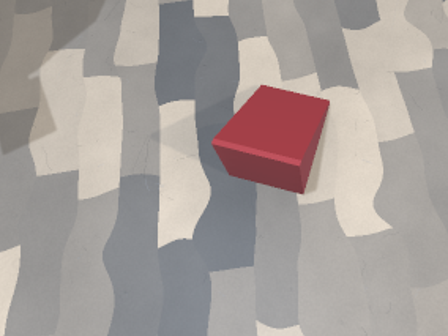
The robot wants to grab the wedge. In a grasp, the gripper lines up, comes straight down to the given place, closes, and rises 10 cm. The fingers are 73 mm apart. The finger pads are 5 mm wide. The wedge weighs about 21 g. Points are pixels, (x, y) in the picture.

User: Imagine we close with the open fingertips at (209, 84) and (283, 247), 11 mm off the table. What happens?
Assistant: It slips out as the fingers close.
